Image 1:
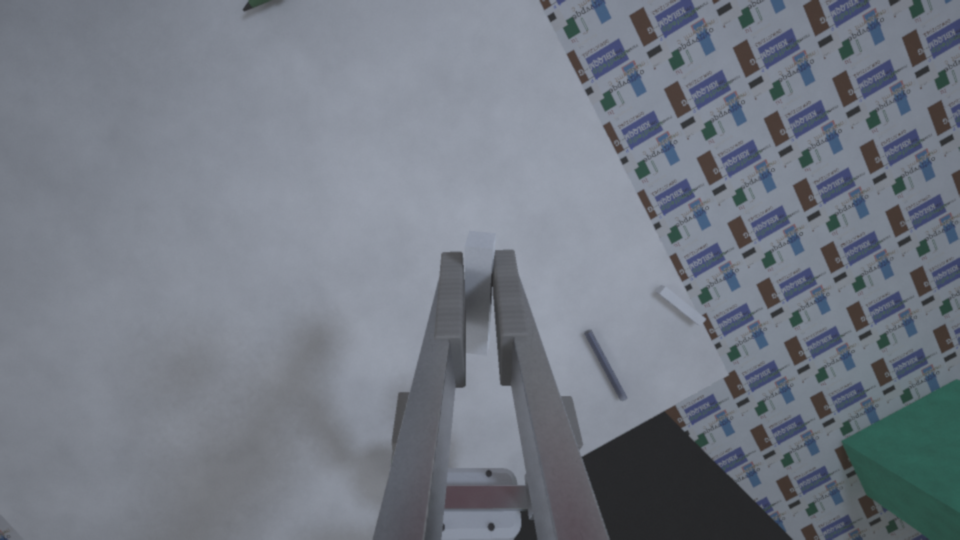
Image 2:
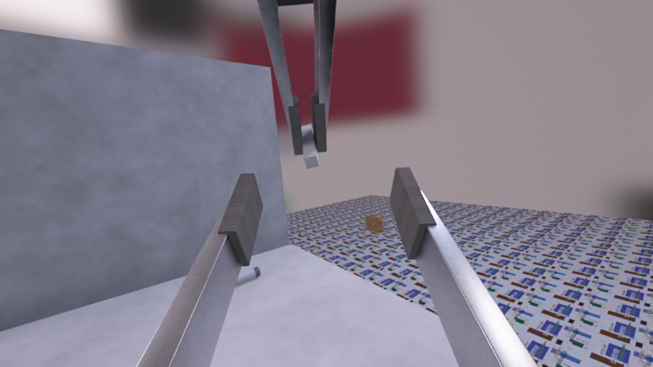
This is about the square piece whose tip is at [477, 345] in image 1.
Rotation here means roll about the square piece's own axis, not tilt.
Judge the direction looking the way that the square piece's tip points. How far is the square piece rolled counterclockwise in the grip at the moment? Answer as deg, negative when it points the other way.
-10
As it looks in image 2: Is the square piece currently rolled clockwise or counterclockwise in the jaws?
Counterclockwise
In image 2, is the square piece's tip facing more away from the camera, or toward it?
Toward
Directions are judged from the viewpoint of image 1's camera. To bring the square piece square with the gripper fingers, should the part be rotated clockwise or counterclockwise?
Counterclockwise
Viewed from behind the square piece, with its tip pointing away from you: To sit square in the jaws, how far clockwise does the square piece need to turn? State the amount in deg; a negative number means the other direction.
-10
